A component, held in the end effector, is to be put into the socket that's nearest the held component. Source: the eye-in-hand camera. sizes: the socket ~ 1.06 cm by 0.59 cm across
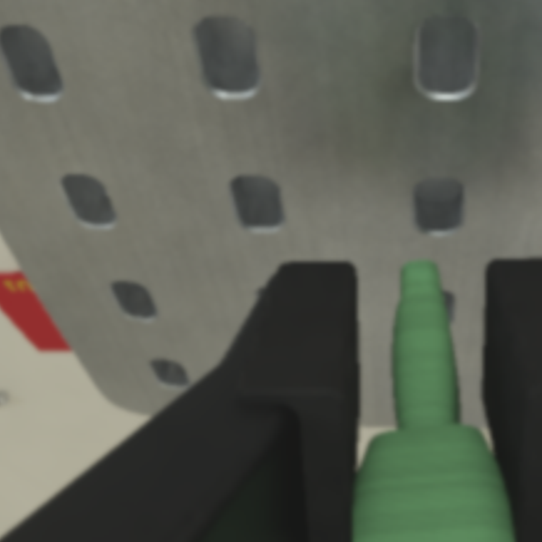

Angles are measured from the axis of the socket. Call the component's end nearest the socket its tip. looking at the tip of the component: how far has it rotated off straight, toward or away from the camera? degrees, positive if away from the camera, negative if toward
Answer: +6°

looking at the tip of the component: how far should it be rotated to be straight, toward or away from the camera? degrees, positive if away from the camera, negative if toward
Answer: -6°

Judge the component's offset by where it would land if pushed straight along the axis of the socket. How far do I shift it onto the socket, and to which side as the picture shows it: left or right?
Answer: 2 mm to the right

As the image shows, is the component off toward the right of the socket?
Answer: No

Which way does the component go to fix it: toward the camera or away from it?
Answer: Toward the camera, 3 mm.

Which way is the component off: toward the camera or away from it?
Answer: Away from the camera, 3 mm.

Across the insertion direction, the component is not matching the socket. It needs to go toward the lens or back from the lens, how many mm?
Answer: Toward the lens, 3 mm.

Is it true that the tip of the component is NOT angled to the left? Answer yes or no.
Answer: no

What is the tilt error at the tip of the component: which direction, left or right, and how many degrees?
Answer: Left, 3°

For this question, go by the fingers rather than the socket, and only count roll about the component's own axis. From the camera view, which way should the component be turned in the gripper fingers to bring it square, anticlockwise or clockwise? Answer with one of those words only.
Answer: clockwise

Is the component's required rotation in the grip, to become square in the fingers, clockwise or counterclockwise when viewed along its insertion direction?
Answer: Clockwise

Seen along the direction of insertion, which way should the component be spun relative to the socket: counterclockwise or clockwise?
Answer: It should be spun clockwise.
